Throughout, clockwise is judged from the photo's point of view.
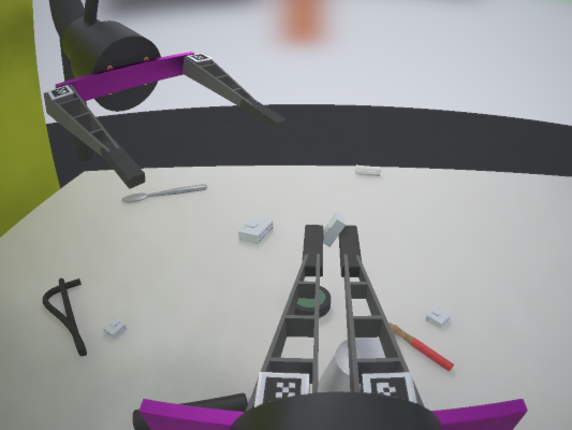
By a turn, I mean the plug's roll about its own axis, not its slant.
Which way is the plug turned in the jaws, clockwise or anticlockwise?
clockwise

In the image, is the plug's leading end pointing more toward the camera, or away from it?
away
